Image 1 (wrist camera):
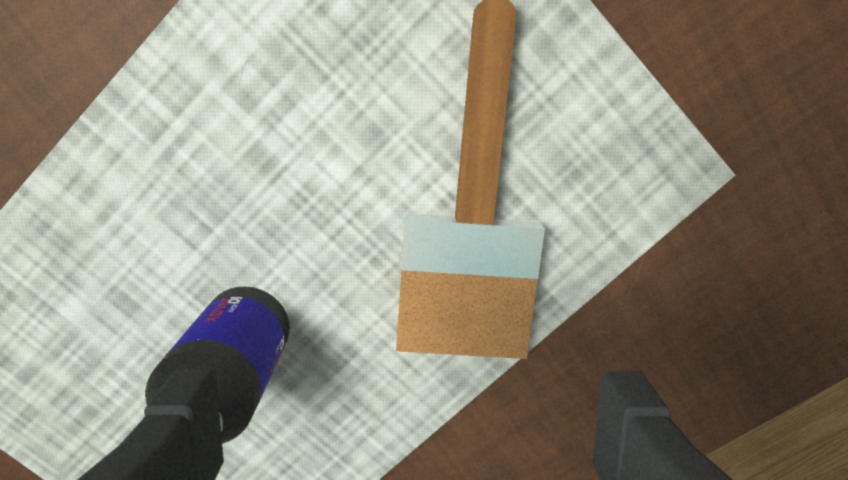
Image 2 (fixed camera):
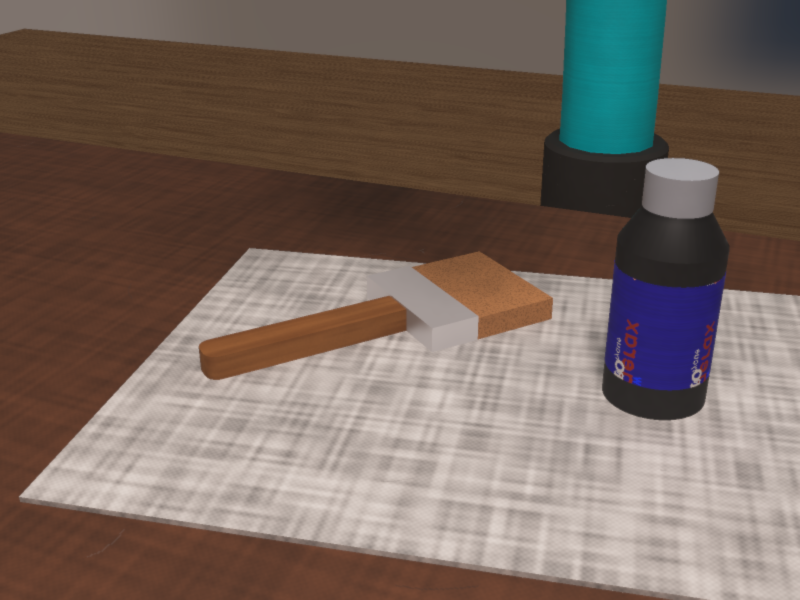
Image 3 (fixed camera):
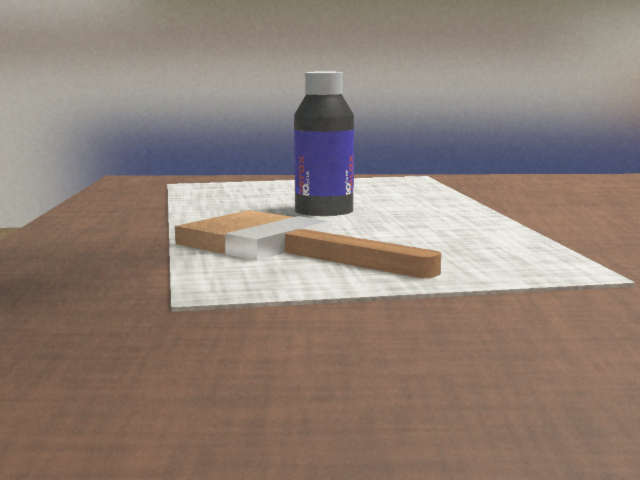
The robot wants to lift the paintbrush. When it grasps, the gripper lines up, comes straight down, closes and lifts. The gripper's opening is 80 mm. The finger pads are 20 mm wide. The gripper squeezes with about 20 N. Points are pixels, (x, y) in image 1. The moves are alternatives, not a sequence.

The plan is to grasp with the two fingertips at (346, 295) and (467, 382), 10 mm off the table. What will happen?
It slips out as the fingers close.

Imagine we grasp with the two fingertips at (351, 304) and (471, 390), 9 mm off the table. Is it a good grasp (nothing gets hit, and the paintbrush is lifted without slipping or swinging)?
No

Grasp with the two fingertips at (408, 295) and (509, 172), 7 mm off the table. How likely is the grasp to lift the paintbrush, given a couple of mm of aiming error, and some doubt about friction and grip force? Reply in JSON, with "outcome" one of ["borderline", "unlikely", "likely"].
{"outcome": "unlikely"}

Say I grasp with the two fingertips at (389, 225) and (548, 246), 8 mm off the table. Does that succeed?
Yes.

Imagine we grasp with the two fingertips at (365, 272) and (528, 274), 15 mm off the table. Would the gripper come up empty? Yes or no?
Yes

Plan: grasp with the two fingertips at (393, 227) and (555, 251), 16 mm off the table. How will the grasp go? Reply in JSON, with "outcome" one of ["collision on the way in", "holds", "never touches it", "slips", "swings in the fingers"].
{"outcome": "never touches it"}
